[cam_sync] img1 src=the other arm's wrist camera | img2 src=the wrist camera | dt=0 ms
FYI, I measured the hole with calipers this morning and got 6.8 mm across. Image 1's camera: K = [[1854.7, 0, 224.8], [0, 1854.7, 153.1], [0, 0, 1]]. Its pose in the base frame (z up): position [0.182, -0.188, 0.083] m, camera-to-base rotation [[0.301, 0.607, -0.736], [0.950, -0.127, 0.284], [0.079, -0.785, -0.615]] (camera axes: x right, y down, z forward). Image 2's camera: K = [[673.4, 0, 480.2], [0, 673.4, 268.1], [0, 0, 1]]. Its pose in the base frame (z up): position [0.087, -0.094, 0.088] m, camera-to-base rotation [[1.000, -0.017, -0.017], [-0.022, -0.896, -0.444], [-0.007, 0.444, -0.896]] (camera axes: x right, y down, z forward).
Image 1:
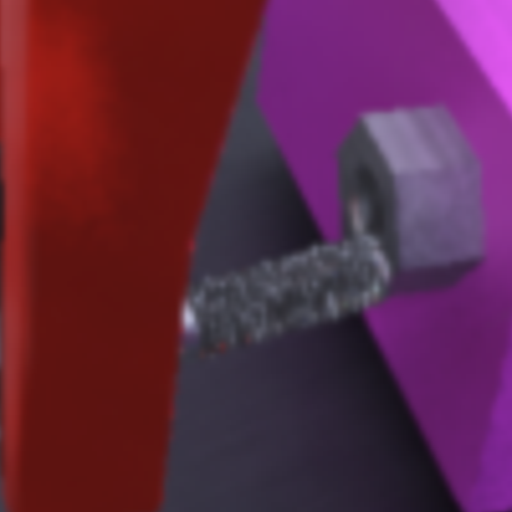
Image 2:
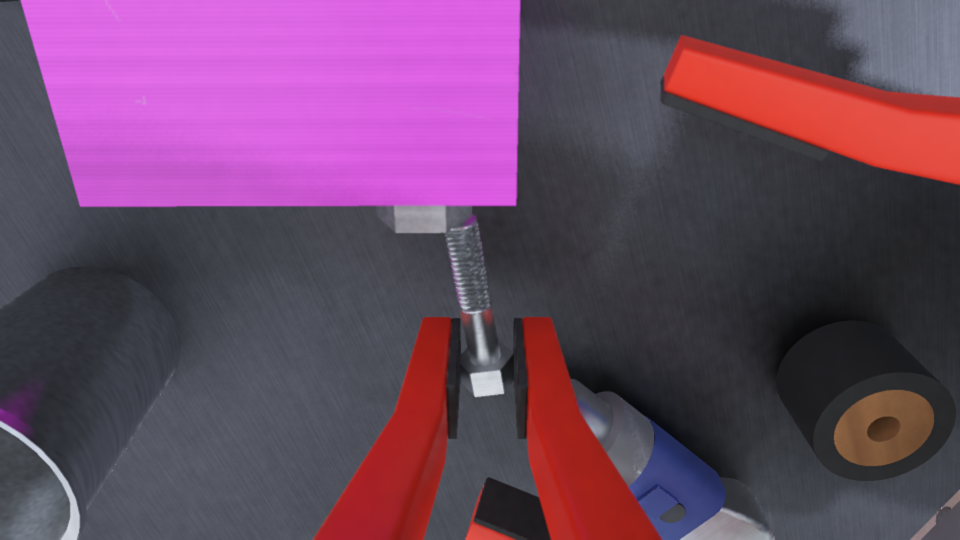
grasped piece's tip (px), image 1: [373, 268]
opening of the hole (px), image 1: [367, 207]
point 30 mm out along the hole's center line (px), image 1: [7, 255]
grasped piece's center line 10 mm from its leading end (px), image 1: [261, 302]
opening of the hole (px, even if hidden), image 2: [424, 216]
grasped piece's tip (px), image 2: [459, 220]
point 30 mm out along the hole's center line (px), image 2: [431, 369]
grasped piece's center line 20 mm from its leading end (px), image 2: [478, 320]
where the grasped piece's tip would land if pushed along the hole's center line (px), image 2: [459, 212]
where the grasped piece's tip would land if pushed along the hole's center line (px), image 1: [388, 266]
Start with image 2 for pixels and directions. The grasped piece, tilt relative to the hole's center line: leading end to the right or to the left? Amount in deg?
9° left
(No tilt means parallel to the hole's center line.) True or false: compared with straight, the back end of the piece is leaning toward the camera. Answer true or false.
false
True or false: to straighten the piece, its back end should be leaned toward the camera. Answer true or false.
true
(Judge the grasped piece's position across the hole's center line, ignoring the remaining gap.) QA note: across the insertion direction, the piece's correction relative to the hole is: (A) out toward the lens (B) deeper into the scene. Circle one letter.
A
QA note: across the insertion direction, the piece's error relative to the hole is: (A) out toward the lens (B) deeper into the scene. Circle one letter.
B
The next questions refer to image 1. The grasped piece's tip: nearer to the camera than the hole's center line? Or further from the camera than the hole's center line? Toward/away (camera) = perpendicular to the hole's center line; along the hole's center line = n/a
nearer
